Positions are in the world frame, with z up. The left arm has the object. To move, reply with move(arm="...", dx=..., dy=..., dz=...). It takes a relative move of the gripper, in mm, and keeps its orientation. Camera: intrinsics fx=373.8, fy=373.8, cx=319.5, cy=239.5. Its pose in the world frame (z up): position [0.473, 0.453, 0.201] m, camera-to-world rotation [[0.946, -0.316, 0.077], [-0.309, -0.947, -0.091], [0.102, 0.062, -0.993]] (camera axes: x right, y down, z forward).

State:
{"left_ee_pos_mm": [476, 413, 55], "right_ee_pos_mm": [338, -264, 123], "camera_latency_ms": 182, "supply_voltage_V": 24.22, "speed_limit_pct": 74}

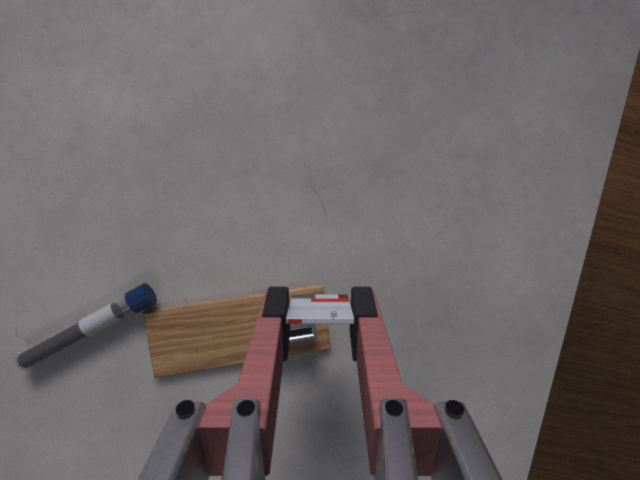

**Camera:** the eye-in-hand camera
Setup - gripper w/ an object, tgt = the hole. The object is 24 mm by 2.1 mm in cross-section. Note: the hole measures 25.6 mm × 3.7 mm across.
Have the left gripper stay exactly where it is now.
move(arm="left", dx=0, dy=0, dz=0)

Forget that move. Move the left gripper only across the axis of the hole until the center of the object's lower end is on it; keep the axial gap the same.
move(arm="left", dx=-21, dy=-18, dz=0)
